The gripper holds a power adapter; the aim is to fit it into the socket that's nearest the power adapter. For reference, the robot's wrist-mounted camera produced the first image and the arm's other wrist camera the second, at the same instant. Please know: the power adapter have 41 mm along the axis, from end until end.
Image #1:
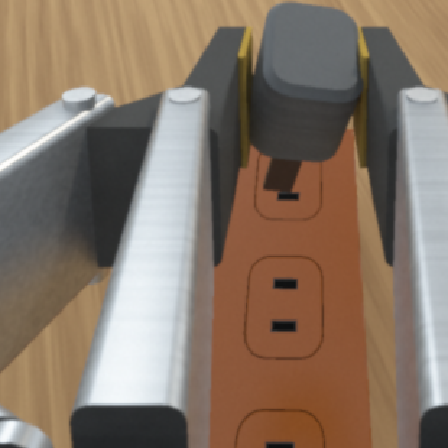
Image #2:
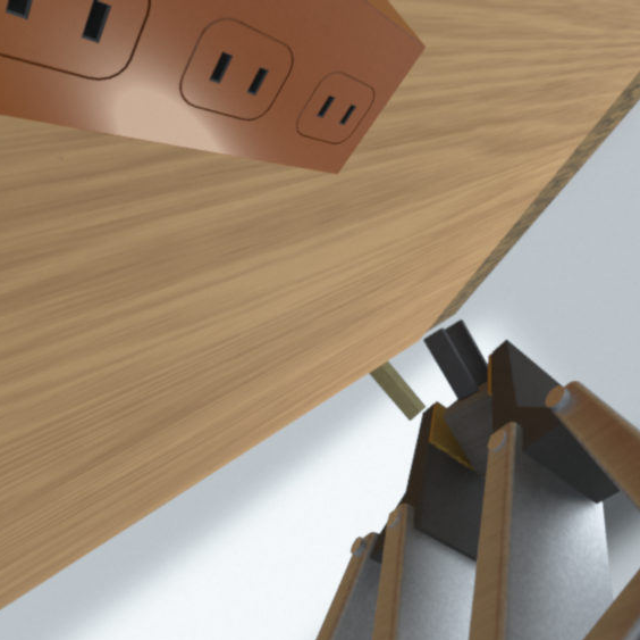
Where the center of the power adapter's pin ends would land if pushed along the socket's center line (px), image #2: (228, 72)
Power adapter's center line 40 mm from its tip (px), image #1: (314, 45)
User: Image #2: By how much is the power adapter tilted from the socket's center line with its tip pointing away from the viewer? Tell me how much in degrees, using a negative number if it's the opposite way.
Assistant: -5
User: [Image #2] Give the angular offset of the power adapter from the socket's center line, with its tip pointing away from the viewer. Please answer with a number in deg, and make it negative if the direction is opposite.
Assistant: -5
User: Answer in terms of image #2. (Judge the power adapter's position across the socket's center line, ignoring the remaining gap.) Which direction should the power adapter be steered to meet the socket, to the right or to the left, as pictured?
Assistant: It should be steered to the right.
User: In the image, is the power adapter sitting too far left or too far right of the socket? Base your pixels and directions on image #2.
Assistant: Left
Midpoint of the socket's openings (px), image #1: (284, 304)
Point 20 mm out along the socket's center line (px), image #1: (283, 277)
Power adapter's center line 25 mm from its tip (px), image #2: (489, 408)
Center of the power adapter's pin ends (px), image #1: (277, 163)
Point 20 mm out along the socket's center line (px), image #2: (288, 133)
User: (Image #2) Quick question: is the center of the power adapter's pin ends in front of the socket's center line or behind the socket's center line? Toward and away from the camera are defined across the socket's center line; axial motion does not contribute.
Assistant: In front
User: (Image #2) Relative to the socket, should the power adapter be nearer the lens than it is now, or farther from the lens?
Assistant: Farther
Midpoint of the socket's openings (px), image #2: (240, 75)
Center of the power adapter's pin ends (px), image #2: (443, 328)
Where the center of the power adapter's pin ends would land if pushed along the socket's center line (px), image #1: (285, 317)
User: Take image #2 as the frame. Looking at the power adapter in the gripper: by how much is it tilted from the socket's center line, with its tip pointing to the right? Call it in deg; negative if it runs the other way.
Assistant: 10
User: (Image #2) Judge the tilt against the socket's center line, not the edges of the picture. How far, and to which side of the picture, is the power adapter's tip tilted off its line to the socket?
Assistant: 10° to the right
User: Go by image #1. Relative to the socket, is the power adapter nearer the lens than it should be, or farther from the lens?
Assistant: Nearer
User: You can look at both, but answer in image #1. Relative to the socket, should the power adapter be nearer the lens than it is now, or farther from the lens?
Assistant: Farther
